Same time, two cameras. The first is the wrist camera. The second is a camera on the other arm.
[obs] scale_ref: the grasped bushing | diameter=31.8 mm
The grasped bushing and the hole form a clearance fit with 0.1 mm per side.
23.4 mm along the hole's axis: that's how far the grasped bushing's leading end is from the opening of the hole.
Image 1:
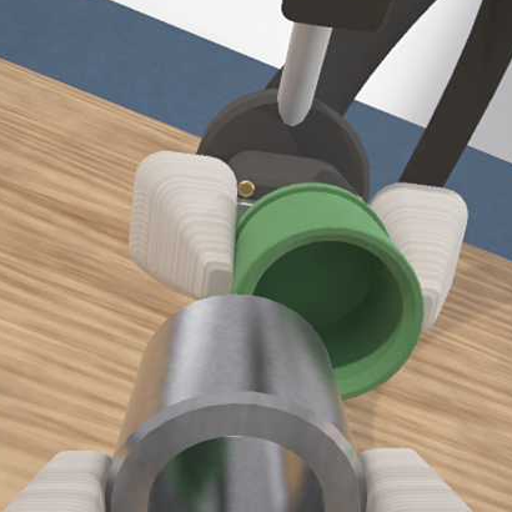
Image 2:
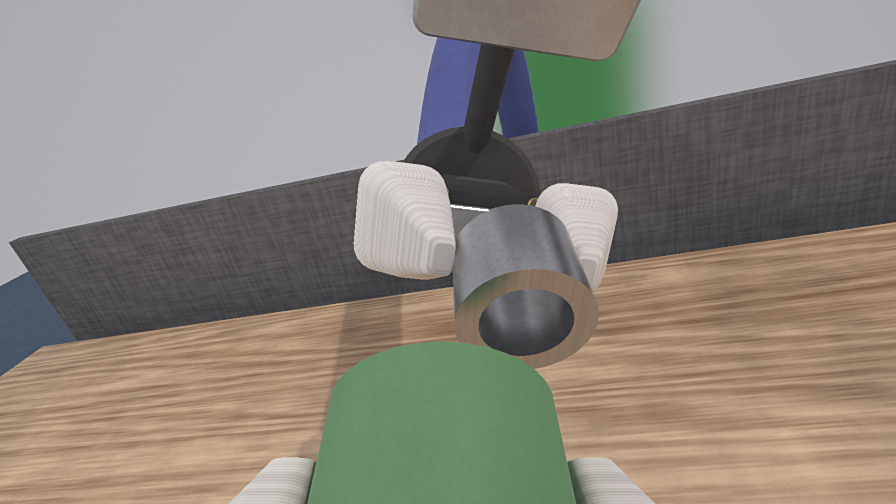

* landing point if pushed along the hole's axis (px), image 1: (235, 318)

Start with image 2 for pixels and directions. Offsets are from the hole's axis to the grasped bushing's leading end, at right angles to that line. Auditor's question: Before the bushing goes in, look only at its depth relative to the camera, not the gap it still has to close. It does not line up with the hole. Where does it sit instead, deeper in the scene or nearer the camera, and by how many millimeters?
Deeper in the scene, 5 mm

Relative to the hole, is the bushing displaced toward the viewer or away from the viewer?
Away from the viewer
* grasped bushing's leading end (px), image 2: (526, 324)
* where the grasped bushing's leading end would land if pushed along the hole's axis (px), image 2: (544, 420)
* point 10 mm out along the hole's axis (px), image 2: (441, 366)
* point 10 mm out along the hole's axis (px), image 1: (336, 342)

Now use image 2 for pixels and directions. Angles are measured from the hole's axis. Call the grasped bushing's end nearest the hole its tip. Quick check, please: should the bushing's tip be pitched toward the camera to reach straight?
No

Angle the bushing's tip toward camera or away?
away
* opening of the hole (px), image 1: (327, 318)
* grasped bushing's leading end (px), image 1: (235, 382)
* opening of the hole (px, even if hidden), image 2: (441, 412)
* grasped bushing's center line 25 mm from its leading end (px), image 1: (236, 503)
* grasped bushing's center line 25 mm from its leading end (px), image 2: (511, 256)

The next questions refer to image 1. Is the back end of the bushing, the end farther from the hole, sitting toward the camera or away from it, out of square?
Away from it

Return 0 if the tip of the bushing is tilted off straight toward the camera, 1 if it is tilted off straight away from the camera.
0
